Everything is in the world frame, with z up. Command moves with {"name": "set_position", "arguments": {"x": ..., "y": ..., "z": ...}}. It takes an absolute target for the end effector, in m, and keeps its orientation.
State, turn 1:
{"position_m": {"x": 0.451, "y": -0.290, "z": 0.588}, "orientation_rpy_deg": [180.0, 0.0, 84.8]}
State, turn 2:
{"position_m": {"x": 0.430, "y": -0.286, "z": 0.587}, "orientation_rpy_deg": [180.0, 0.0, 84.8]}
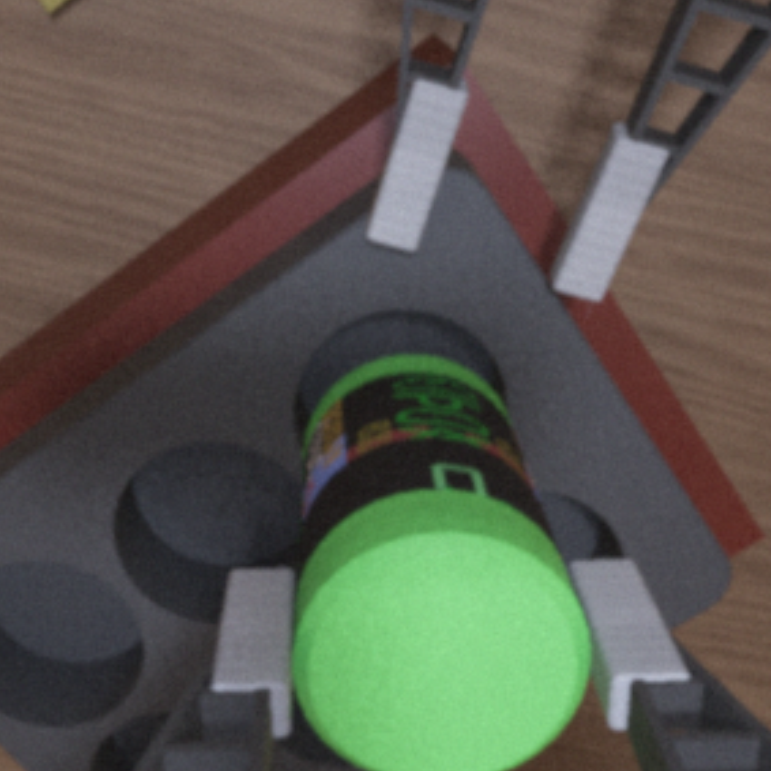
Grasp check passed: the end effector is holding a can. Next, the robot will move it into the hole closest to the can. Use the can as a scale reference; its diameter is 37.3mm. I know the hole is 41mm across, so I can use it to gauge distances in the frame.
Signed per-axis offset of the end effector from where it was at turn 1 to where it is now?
{"x": -0.021, "y": 0.004, "z": -0.001}
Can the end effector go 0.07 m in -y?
{"name": "set_position", "arguments": {"x": 0.430, "y": -0.356, "z": 0.587}}
